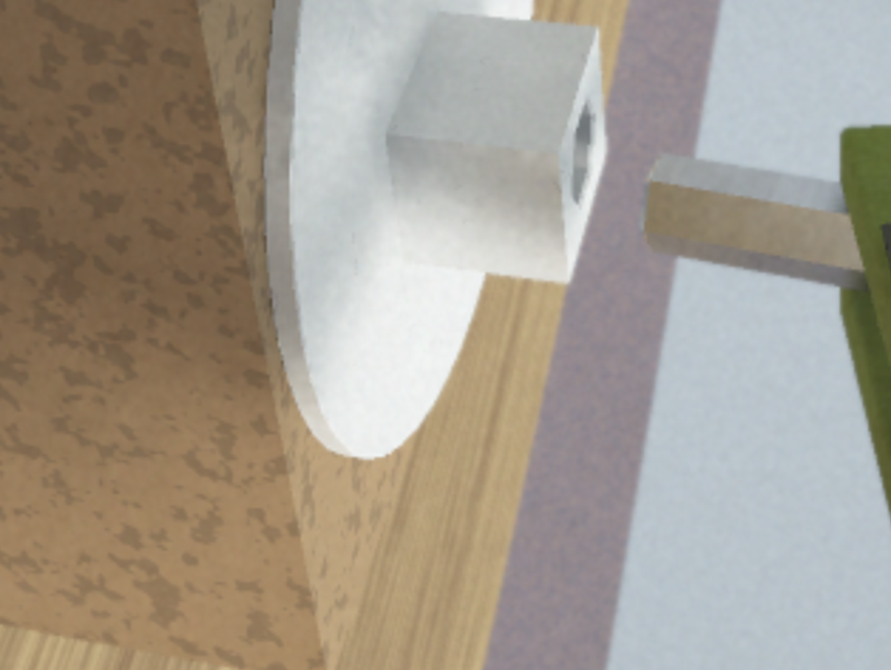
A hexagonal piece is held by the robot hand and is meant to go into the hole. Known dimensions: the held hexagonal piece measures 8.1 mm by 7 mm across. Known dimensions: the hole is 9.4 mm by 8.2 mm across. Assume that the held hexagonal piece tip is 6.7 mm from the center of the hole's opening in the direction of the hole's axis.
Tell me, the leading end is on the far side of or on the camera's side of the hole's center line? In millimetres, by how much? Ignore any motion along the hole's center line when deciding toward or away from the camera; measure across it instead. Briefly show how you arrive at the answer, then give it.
Leading end at [652, 201], hole at [583, 152]
Gap along the axis ≈ 6.7 mm
Pushed straight in, it lands at [573, 191]
Its miss has a component of 5.8 px towards the camera
Scale that way ≈ 2.2 px/mm
Offset = 5.8 / 2.2 = 2.6 mm
Answer: 2.6 mm to the camera's side
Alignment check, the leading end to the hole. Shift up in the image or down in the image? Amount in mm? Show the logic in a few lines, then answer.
Leading end at [652, 201], hole at [583, 152]
Gap along the axis ≈ 6.7 mm
Pushed straight in, it lands at [573, 191]
Its miss has a component of 40.0 px down in the image
Scale that way ≈ 12.09 px/mm
Offset = 40.0 / 12.09 = 3.3 mm
Answer: 3.3 mm up
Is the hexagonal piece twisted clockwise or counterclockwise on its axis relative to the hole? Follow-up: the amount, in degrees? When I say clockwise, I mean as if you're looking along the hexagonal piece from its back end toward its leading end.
9° clockwise
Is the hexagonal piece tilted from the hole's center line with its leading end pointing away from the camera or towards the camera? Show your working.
If it were straight, the hexagonal piece would be seen about 81° from end-on
It's seen about 75° from end-on
Its back end leans 81 - 75 = 6° towards the camera, so its leading end points away from the camera
Answer: away
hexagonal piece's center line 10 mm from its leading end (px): [768, 221]
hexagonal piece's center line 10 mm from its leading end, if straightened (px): [771, 215]
